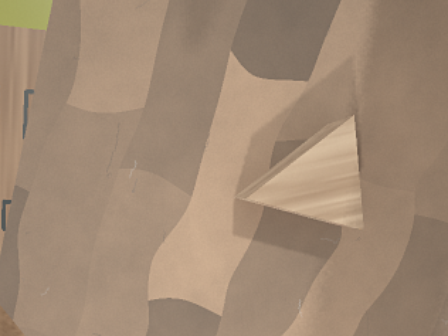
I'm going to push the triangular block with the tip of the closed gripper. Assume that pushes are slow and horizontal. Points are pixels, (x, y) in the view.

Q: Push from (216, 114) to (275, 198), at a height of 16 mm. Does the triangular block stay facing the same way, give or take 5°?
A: No.
